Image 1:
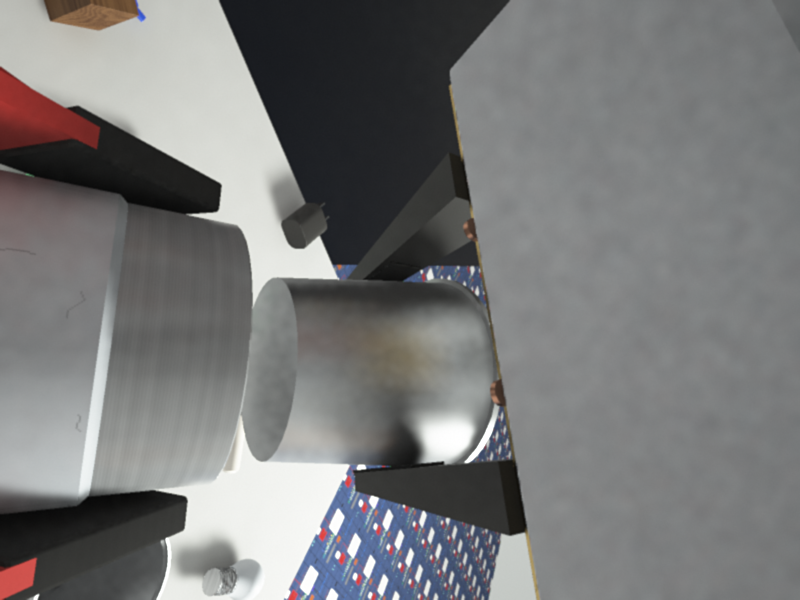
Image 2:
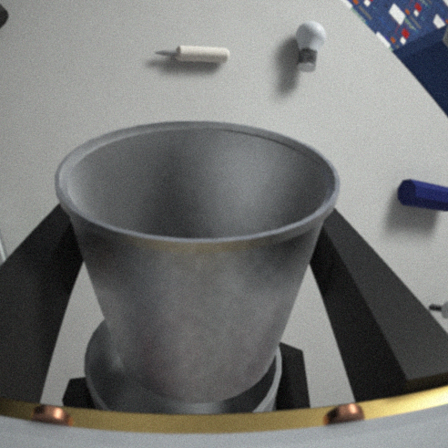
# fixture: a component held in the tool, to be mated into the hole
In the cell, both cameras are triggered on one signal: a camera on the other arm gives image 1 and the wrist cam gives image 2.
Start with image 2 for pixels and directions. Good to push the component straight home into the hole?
Yes. It's lined up and straight, so slide it straight in.
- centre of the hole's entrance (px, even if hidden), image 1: [216, 349]
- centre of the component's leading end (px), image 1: [264, 366]
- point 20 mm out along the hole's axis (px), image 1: [290, 353]
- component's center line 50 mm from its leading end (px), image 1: [418, 371]
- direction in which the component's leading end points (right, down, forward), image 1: [-0.84, -0.11, -0.54]
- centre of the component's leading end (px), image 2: [196, 336]
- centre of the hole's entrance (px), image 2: [182, 353]
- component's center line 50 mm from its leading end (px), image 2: [197, 186]
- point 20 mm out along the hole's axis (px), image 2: [180, 310]
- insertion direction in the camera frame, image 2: [-0.07, 0.88, 0.48]
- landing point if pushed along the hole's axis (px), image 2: [196, 360]
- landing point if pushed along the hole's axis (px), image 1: [217, 364]
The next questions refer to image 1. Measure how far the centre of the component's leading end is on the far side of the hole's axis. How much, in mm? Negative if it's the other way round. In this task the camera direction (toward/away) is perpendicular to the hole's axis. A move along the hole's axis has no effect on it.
-3.9
